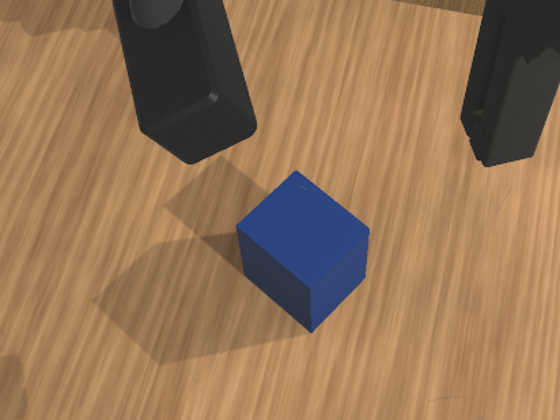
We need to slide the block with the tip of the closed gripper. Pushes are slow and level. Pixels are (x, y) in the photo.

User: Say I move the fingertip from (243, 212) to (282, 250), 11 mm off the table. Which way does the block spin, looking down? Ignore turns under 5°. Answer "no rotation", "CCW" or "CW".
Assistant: no rotation
